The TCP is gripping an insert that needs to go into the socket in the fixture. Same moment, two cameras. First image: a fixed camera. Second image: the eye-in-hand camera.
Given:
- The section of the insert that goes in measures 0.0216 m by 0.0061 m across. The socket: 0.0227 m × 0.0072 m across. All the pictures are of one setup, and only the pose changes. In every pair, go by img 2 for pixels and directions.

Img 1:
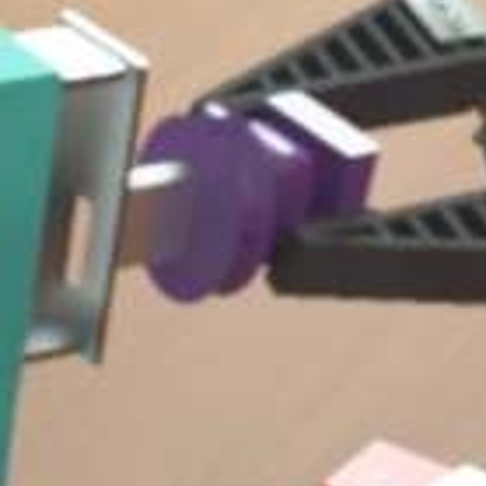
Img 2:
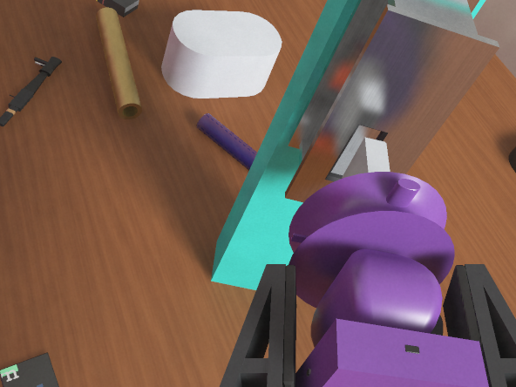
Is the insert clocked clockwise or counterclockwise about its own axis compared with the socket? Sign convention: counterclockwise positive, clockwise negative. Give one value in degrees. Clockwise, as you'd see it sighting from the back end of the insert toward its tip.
2

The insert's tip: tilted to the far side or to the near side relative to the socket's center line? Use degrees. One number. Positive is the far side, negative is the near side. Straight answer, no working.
-1
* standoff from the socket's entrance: 5.4 mm

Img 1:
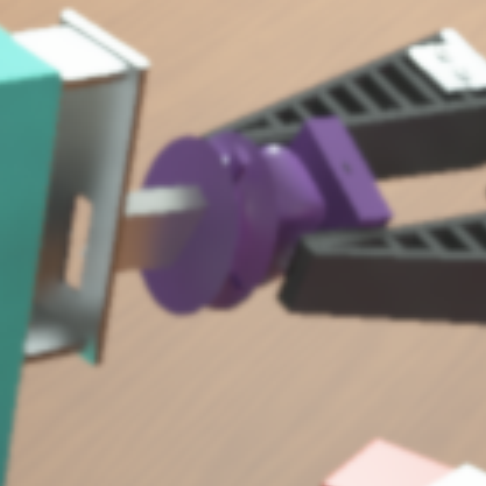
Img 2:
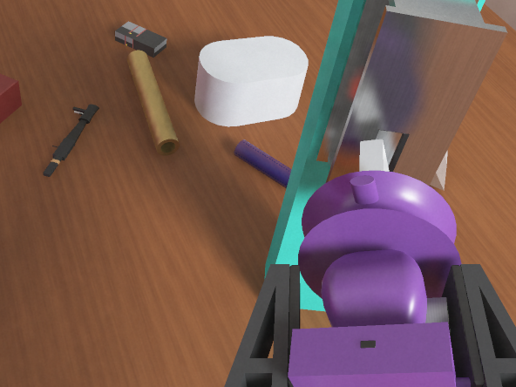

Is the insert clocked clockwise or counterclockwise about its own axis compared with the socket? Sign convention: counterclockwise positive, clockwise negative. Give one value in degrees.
25

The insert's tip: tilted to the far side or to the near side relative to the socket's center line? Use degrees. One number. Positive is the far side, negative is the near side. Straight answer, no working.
0
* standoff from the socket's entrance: 3.4 mm
